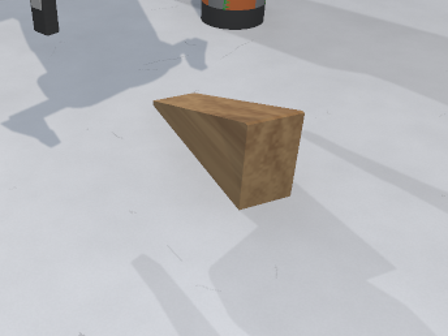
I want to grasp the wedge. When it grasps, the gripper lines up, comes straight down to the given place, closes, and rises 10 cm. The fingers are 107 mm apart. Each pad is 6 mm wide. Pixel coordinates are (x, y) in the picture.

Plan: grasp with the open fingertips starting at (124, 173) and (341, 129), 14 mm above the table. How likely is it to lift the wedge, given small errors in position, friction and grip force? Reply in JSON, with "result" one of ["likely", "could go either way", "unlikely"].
{"result": "likely"}
